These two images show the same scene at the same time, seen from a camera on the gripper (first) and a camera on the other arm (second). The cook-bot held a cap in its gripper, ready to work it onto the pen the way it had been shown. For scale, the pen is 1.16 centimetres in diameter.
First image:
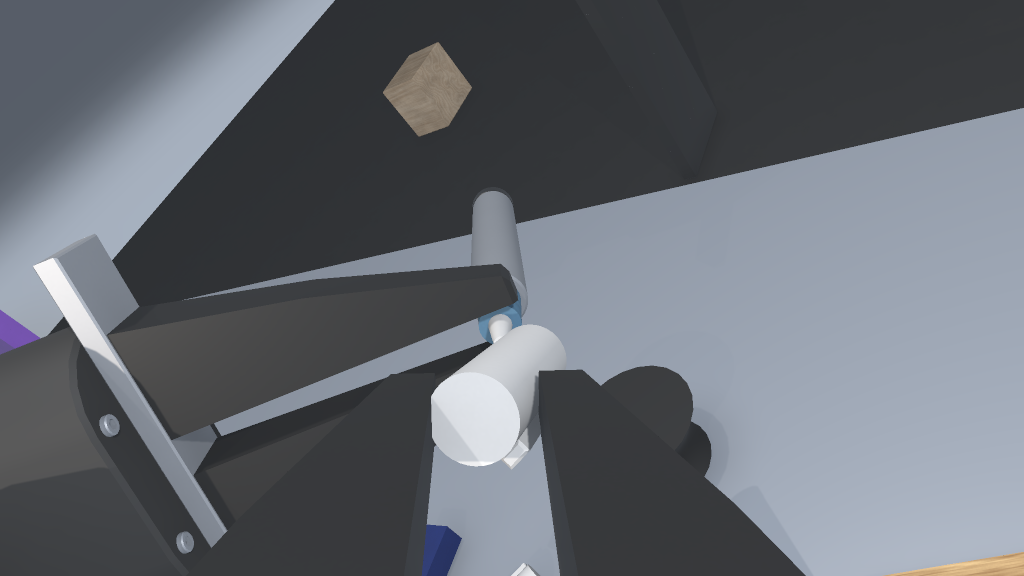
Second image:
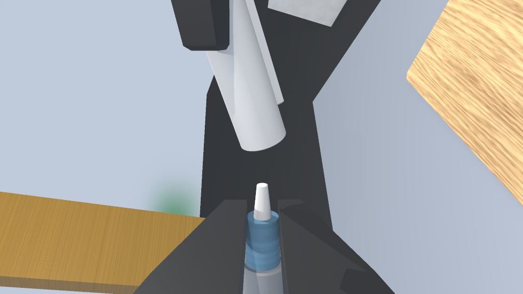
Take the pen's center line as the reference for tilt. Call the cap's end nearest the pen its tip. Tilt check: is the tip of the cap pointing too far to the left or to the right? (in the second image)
right
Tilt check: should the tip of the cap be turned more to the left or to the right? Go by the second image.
left
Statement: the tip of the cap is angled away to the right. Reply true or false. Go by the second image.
true
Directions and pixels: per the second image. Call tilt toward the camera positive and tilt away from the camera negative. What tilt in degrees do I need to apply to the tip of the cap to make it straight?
+10°
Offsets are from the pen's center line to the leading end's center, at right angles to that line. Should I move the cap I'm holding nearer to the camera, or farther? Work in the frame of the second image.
I should move it nearer.
